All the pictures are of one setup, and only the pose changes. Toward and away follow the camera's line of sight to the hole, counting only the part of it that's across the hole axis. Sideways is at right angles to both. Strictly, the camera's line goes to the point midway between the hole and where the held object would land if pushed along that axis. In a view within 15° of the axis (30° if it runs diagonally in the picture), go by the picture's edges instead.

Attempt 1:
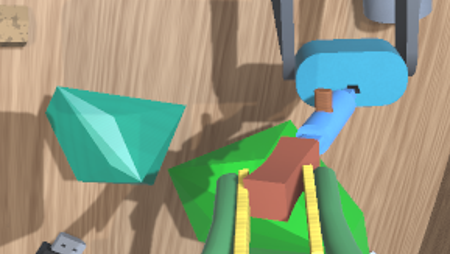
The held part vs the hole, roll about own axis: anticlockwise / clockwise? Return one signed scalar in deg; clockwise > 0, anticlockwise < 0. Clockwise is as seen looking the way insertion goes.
-2.5

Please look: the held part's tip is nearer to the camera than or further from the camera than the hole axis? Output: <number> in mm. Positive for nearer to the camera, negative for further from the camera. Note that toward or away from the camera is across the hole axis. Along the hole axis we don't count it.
0.9
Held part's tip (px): [349, 92]

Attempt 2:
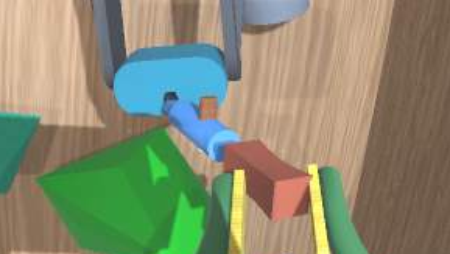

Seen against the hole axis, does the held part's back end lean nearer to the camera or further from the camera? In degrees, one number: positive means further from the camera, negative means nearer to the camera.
-14.4

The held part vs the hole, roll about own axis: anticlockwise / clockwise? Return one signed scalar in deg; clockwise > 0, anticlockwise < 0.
10.6

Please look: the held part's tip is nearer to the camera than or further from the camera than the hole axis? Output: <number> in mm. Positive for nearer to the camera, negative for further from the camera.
-0.6
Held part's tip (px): [170, 104]

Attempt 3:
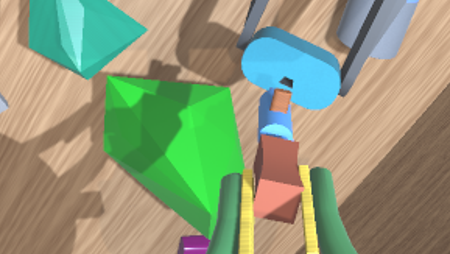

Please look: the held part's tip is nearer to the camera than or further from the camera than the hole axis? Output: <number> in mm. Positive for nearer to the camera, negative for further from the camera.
3.3
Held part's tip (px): [274, 91]

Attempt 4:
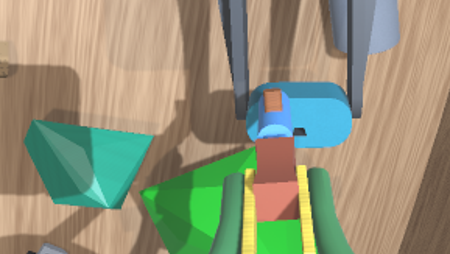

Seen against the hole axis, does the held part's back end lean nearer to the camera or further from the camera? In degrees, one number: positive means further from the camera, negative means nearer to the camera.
-1.4

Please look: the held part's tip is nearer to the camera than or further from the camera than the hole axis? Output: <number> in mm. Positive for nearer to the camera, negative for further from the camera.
18.1
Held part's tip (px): [273, 91]

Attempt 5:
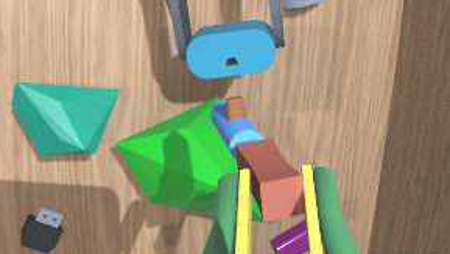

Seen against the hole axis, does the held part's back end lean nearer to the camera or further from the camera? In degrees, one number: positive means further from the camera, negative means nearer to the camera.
-7.6

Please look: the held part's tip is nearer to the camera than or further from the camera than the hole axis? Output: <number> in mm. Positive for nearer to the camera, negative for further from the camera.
3.0
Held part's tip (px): [219, 104]

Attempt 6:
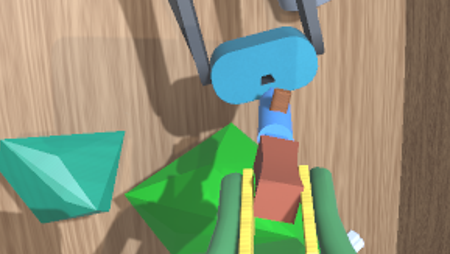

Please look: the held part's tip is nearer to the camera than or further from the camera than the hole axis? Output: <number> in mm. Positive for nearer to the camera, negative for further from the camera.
-1.0
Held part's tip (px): [274, 91]

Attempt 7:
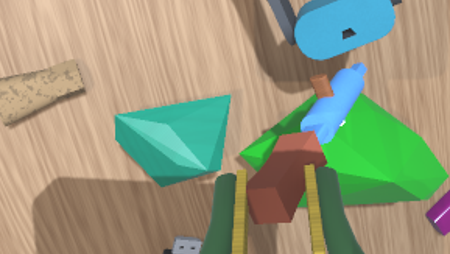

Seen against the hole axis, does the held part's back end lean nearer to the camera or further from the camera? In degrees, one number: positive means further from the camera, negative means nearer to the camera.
4.9

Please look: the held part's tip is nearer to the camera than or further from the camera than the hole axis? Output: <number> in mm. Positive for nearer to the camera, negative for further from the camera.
-1.5
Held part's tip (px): [359, 66]

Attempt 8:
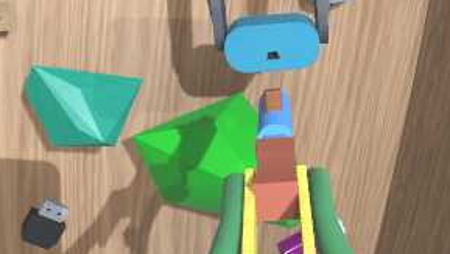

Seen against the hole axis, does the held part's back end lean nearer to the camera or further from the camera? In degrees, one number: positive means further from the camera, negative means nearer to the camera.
0.0

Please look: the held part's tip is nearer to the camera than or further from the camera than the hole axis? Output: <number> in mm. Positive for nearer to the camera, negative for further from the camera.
0.0
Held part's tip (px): [273, 91]
